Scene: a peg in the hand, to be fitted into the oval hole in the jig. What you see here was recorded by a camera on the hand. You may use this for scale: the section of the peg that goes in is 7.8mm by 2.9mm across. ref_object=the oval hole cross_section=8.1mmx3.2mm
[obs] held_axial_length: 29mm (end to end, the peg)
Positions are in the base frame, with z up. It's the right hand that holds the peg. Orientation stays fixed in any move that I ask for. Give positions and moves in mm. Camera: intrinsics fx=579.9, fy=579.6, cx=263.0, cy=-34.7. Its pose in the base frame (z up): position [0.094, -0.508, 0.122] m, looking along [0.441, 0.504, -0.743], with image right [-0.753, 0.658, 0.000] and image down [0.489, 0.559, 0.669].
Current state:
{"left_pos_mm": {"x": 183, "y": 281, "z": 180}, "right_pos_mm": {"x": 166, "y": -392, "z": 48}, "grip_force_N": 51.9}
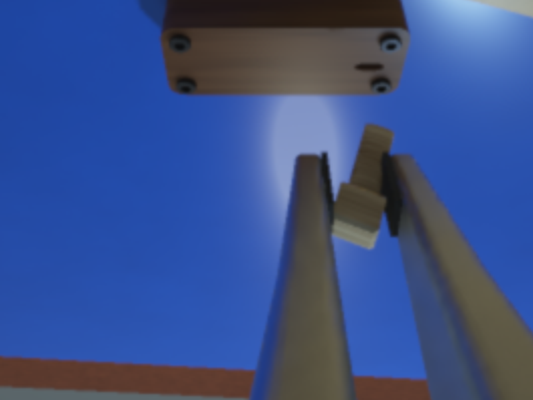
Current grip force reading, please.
51.9 N
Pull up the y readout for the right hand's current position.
-392 mm
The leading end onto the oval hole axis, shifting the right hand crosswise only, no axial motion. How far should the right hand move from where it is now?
{"x": 0, "y": 0, "z": 0}
